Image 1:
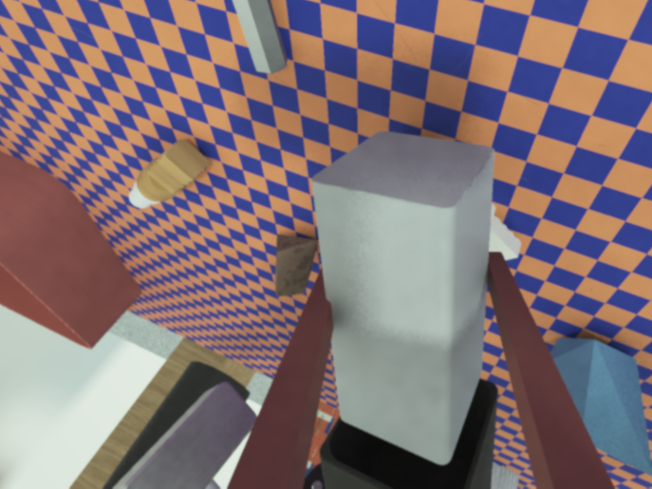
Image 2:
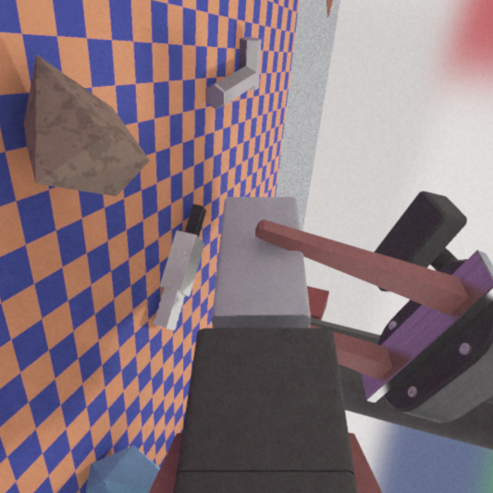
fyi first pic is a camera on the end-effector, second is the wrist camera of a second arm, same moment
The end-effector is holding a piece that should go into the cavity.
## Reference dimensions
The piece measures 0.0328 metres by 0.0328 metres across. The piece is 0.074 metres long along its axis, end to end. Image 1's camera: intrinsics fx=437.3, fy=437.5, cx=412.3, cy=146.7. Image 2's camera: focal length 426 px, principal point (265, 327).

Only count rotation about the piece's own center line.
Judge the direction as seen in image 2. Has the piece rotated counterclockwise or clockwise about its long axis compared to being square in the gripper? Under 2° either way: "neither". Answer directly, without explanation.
counterclockwise
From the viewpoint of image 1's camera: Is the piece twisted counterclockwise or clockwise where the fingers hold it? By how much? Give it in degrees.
25° clockwise
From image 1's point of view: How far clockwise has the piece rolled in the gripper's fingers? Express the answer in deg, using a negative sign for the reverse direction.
+25
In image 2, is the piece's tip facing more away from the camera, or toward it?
toward
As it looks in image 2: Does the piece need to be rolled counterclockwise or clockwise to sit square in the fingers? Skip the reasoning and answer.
clockwise
